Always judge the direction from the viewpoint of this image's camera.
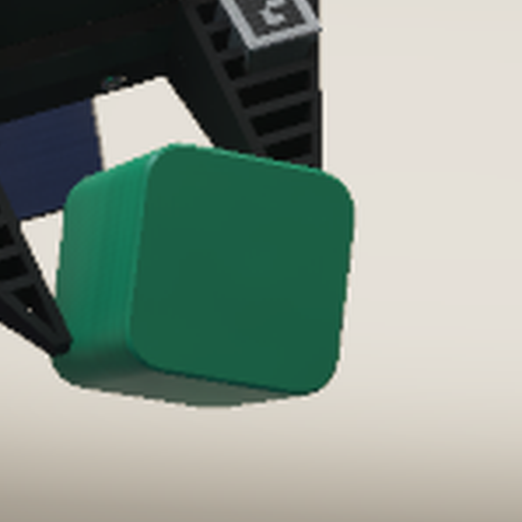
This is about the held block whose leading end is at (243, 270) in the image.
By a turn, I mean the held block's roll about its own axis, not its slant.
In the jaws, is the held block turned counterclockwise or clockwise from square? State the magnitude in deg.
26 degrees clockwise
